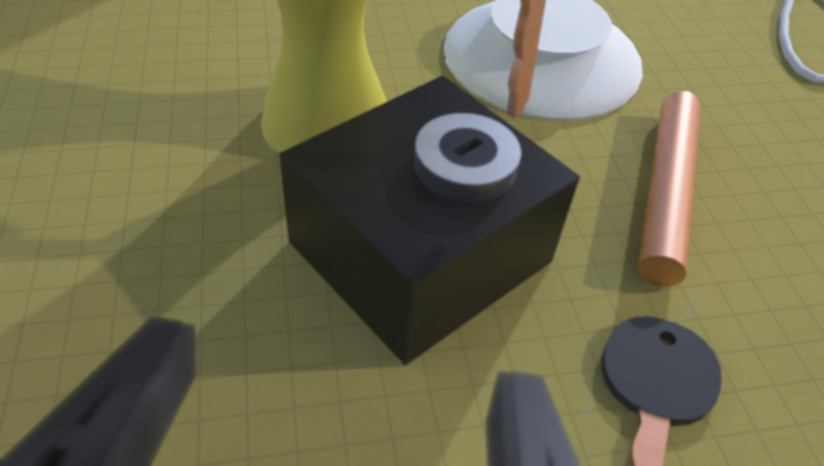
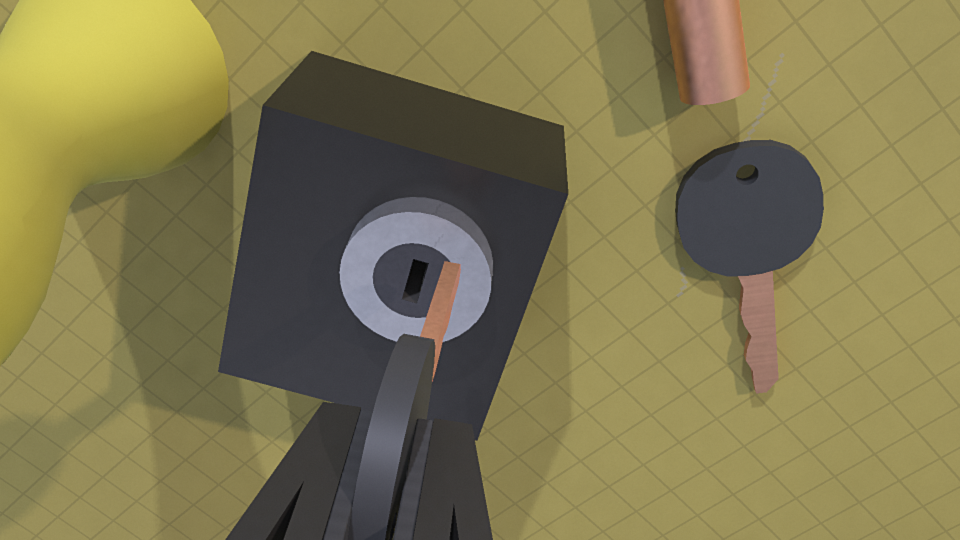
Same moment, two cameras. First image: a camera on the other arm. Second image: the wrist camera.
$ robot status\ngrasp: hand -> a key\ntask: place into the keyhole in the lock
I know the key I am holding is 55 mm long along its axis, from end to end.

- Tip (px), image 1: [513, 114]
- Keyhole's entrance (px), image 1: [468, 147]
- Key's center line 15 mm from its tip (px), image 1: [523, 53]
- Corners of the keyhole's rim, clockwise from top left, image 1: [452, 150], [476, 137], [484, 143], [459, 156]
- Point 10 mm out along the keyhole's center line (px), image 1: [473, 111]
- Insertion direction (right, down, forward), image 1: [-0.06, 0.66, 0.75]
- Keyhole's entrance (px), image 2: [415, 281]
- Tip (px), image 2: [452, 275]
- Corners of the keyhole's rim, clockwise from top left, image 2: [413, 258], [428, 263], [417, 303], [401, 299]
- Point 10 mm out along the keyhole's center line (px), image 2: [406, 315]
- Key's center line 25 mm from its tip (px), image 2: [421, 375]
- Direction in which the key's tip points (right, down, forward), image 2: [0.12, -0.47, 0.88]
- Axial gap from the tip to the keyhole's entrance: 8.6 mm
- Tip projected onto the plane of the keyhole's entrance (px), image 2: [457, 247]
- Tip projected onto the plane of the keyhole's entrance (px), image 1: [507, 144]
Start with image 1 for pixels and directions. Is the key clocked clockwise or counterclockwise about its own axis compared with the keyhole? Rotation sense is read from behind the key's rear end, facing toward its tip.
Counterclockwise
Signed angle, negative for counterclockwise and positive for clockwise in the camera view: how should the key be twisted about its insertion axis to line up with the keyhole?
8°
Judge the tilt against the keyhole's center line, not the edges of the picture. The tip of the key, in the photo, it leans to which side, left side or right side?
right
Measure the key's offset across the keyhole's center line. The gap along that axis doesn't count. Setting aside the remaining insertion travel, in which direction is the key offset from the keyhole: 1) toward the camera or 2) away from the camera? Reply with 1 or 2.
2
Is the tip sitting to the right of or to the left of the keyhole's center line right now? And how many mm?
8.4 mm right
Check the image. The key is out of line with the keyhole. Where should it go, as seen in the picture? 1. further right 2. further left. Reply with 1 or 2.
2
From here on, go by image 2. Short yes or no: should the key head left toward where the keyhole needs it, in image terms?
Yes
